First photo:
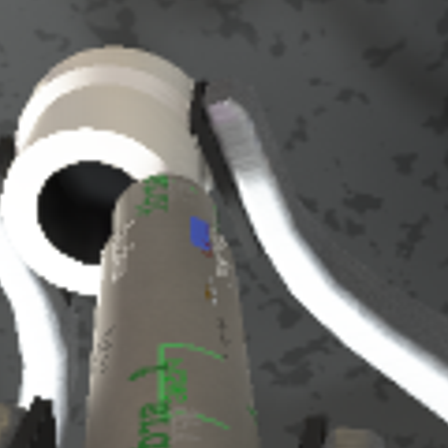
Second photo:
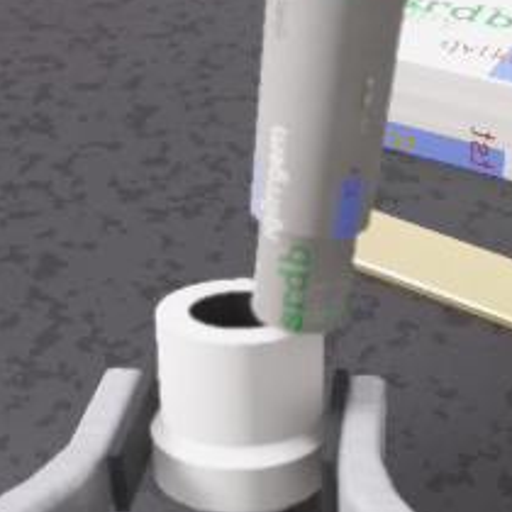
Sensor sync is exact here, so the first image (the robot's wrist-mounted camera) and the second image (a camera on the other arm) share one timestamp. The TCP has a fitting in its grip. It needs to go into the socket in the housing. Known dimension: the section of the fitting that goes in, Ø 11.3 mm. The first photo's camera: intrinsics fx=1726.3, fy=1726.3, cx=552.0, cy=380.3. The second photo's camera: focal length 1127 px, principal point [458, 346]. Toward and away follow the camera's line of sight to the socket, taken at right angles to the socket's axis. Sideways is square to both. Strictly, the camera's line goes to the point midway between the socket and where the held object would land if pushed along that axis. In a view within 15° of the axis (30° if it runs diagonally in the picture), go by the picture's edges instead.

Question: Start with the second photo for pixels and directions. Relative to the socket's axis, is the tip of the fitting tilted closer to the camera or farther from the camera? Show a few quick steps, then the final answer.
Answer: If it were straight, the fitting would be seen about 67° from end-on
It's seen about 64° from end-on
Its rear end leans 67 - 64 = 3° closer to the camera, so its tip points farther from the camera
=> Farther
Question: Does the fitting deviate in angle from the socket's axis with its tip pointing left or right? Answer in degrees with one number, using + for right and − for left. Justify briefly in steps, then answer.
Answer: Tip at [299, 313]
30 mm back along its center line: [328, 68]
If it were straight, that would be at [297, 61]
The difference has a component of 30.6 px right
At about 9.21 px/mm, that's 30.6 / 9.21 = 3.3 mm
Its rear end leans asin(3.3 / 30) = 6° that way, so its tip points left
=> -6
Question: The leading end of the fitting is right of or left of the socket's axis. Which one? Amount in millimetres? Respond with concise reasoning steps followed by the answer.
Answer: Tip at [299, 313], socket at [240, 309]
Gap along the axis ≈ 0.8 mm
Pushed straight in, it lands at [299, 319]
Its miss has a component of 58.5 px right
Scale that way ≈ 8.31 px/mm
Offset = 58.5 / 8.31 = 7.0 mm
=> Right, 7.0 mm
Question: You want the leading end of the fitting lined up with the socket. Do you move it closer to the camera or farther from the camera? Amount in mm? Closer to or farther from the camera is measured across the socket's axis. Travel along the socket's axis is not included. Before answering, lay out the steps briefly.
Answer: The second photo: tip at [299, 313], socket at [240, 309]
The first photo: tip at [166, 218], socket at [95, 214]
Let g be the gap along the axis, d the offset away from the second photo's camera, and s the offset to the right in the second photo
s ≈ 7.0 mm
In the second photo it looks -0.6 mm out along the axis: 0.92 g + 0.39 d - 0.01 s = -0.6
In the first photo it looks -2.3 mm out along the axis: 0.45 g - 0.6 d - 0.67 s = -2.3
Solving: g = 0.8 mm, d = -3.4 mm
=> Farther, 3.4 mm
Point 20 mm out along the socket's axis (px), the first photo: [64, 298]
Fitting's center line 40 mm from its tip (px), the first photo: [171, 407]
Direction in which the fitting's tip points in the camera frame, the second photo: [-0.17, 0.88, 0.45]
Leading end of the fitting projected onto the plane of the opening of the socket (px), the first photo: [167, 215]
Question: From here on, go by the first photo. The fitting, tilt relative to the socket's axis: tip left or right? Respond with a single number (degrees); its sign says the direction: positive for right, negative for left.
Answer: -7
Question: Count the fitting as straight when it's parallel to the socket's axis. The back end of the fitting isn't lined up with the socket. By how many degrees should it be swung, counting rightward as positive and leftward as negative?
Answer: -7°
